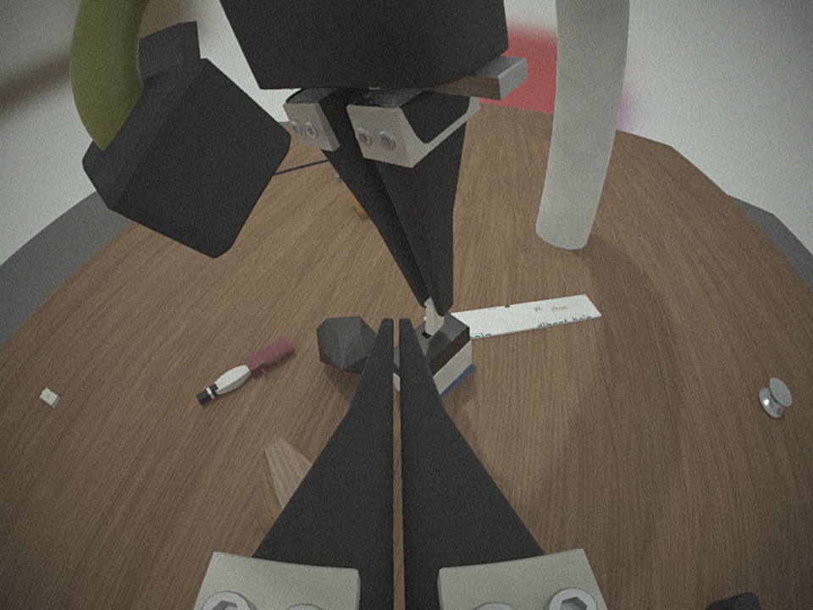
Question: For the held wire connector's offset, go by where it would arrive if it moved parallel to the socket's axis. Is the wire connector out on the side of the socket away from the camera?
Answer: No

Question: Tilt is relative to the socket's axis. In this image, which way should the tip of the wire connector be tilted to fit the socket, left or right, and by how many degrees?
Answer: Right, 8 degrees

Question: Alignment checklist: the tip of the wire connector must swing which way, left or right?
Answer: right

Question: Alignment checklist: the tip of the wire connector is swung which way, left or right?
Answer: left

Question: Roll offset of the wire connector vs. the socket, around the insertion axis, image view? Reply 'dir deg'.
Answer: ccw 8

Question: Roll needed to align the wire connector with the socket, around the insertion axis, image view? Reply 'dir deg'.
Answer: cw 8

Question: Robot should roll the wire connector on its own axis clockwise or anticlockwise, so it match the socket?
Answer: clockwise

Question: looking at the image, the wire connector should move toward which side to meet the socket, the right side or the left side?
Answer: the left side
